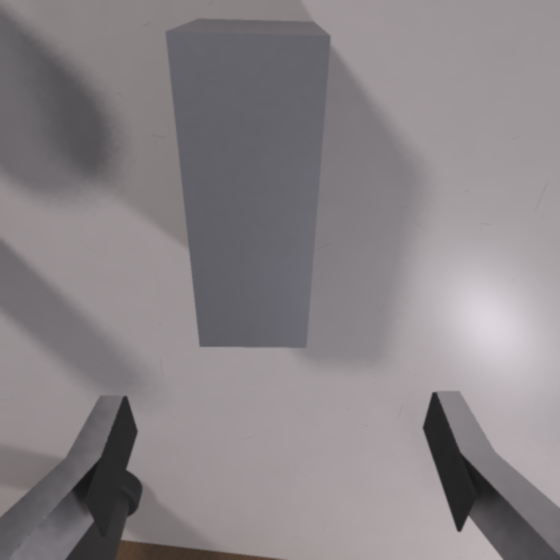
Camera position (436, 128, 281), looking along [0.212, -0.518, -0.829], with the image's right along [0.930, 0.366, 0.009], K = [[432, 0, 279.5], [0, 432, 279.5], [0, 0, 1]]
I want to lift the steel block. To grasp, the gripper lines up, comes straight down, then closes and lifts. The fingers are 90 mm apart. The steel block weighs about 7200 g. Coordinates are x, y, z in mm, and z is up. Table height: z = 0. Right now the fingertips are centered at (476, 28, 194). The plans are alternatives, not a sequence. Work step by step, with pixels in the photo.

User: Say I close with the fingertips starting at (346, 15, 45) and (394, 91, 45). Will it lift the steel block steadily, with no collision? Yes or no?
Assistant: Open fingertips: (46, 149) and (165, 36)
Their height above the table: 45 mm
Way in: a finger hits the steel block at (168, 56).
Answer: No

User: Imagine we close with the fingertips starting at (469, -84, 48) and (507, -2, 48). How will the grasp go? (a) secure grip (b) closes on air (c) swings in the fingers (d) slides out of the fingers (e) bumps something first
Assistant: Open fingertips: (212, 340) and (305, 266)
Their height above the table: 48 mm
Way in: a finger hits the steel block at (301, 294).
Answer: e
